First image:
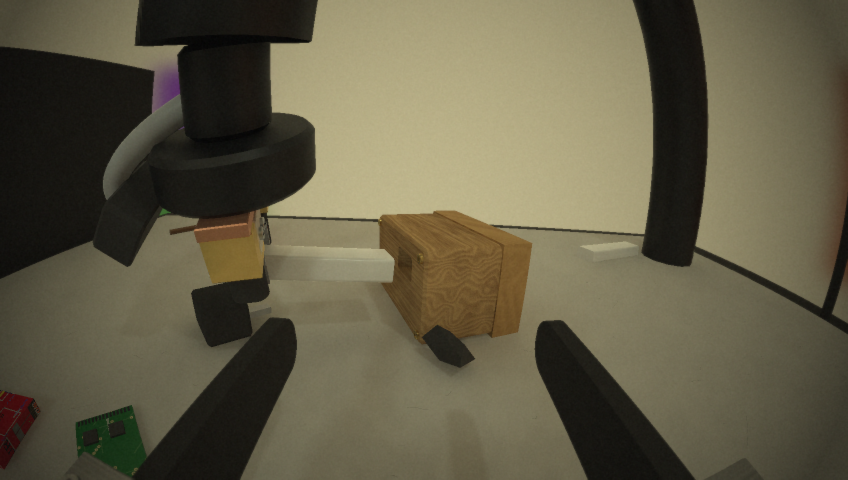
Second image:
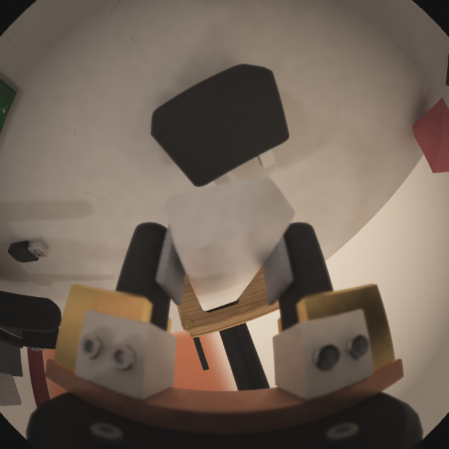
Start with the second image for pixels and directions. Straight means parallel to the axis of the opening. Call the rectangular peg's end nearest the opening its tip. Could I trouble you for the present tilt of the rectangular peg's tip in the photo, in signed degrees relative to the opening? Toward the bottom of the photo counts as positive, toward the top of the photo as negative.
-5°
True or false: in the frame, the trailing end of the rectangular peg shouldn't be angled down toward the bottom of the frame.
True
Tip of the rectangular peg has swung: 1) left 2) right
1
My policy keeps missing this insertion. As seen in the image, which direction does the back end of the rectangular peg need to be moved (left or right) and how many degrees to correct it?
Left, 2 degrees
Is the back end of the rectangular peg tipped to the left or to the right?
right
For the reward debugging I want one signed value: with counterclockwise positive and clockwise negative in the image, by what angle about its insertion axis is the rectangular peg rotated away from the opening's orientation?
3°
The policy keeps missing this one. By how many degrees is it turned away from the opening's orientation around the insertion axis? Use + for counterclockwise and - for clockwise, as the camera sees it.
3°
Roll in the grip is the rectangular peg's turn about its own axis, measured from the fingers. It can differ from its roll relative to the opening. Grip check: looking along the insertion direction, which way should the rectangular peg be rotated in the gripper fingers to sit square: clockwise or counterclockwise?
Clockwise
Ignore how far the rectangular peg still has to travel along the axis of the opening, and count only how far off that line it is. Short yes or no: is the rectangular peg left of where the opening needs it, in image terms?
Yes
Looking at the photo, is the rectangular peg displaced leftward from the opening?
Yes
